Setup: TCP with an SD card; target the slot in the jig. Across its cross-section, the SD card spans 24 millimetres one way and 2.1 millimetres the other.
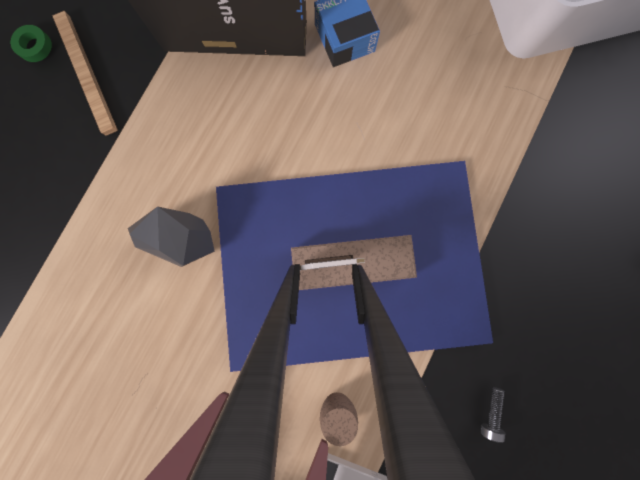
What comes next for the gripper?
Tilt the SD card's top 17° left, pivoting on its lower end. Shift the SD card 6 mm right and 3 mm toward the top of the picture. Then push it straight in.
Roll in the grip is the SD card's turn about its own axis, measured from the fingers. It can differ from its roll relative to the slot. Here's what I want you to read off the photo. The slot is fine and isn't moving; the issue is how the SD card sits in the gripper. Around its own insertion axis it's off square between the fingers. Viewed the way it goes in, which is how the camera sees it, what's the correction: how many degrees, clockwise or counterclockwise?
7 degrees clockwise
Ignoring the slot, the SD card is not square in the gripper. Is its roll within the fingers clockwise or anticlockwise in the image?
Anticlockwise
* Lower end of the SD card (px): x=317, y=266
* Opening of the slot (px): x=329, y=260
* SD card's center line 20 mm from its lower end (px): x=329, y=264
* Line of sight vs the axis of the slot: 2°
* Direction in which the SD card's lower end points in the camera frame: [-0.29, 0.12, 0.95]
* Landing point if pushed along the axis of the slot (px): x=317, y=266
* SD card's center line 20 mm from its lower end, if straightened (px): x=317, y=265
